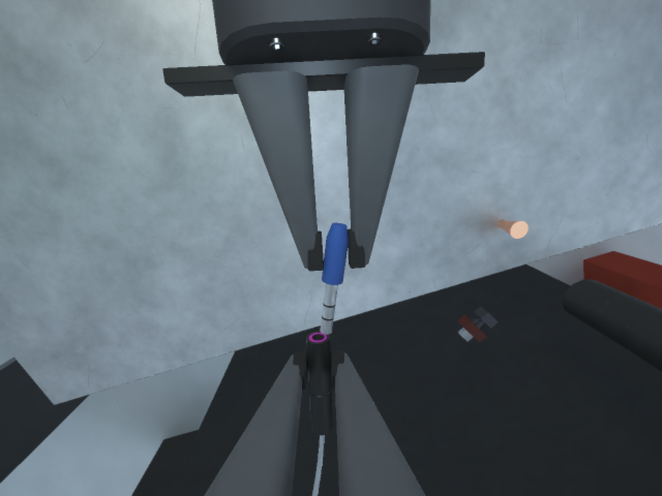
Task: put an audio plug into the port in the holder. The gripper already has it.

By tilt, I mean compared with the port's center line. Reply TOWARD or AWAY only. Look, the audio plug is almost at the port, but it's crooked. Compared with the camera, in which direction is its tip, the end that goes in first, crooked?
AWAY
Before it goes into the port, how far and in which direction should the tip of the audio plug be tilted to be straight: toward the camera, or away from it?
4.1° toward the camera
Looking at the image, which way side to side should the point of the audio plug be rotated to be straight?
Right
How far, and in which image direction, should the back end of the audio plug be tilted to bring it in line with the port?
7.9° to the left
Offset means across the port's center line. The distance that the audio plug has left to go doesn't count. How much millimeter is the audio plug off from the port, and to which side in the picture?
4.2 mm to the right
